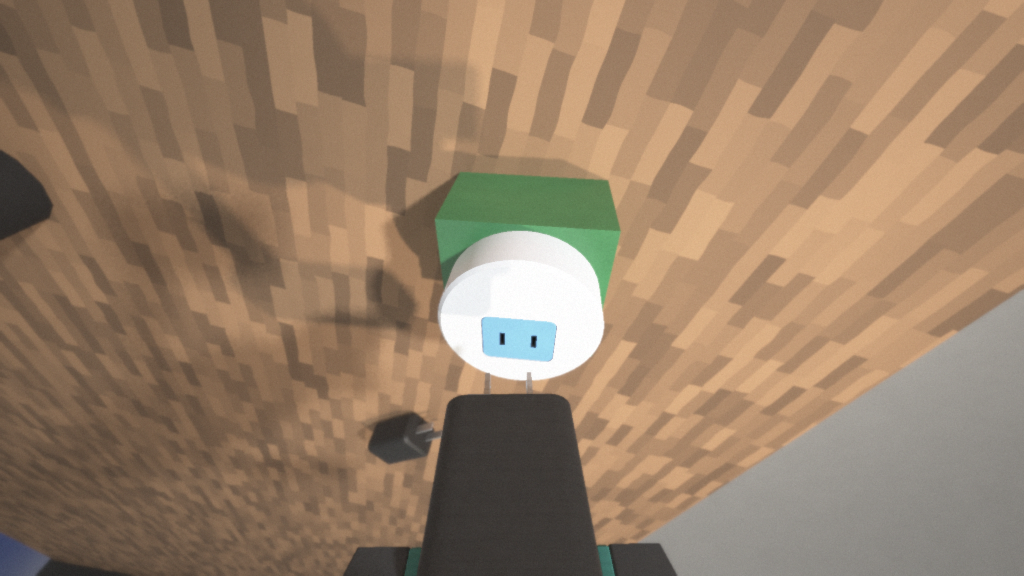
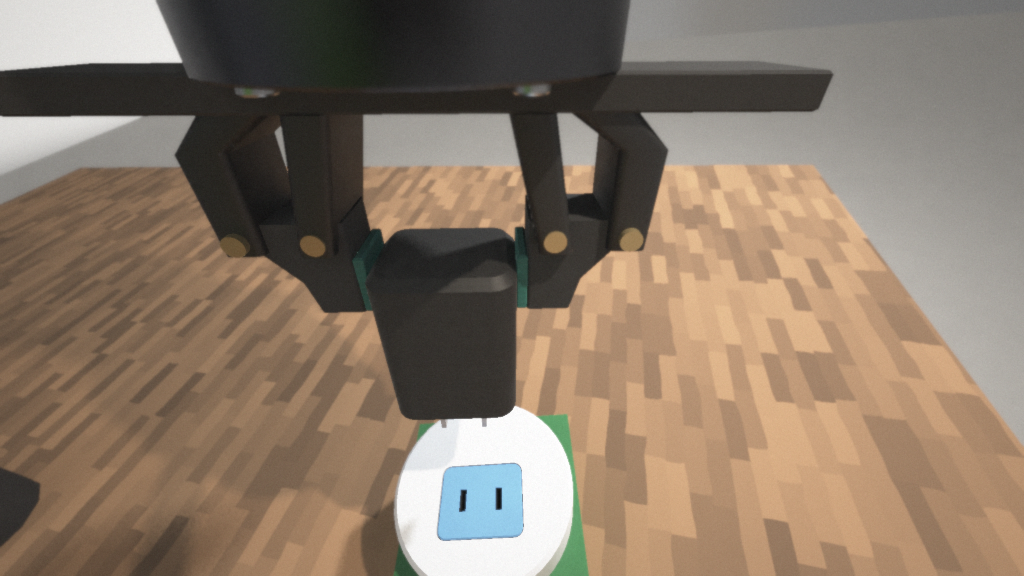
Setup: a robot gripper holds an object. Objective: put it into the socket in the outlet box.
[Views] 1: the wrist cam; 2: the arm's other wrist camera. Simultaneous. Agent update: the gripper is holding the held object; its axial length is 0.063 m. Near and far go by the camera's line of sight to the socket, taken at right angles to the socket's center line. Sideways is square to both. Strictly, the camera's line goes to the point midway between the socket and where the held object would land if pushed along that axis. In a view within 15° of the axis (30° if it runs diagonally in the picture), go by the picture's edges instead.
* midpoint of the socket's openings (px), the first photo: (517, 340)
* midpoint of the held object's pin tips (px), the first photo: (508, 378)
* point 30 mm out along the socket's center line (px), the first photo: (510, 405)
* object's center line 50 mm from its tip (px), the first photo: (509, 560)
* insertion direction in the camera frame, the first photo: [0.10, -0.63, 0.77]
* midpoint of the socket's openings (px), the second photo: (480, 499)
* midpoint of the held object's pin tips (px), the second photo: (465, 419)
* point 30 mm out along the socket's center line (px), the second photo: (464, 466)
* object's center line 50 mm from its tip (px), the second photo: (450, 294)
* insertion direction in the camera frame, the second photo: [0.11, 0.72, 0.69]
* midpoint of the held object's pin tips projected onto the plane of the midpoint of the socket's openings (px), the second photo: (480, 457)
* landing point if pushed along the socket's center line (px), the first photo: (517, 313)
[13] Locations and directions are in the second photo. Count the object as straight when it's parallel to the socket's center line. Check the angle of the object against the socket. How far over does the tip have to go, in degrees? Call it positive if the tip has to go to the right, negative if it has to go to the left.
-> +9.5°
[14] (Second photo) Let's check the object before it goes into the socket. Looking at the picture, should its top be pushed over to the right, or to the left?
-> Left
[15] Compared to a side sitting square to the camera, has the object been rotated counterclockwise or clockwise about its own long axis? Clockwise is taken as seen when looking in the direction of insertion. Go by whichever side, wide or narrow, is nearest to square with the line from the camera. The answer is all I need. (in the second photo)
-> clockwise
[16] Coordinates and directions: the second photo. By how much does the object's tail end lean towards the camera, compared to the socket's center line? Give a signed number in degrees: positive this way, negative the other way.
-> -4.8
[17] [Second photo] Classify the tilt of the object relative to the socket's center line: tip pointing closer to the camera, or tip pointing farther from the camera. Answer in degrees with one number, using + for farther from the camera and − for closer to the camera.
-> -4.8
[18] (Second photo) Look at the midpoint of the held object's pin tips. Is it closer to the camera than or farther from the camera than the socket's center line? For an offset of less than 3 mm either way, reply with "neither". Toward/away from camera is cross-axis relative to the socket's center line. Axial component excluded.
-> farther
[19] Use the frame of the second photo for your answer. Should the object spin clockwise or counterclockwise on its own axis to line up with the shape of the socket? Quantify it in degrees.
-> clockwise, 1.3 deg
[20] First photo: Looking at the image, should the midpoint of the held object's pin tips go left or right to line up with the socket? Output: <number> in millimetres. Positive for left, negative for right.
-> -1.6
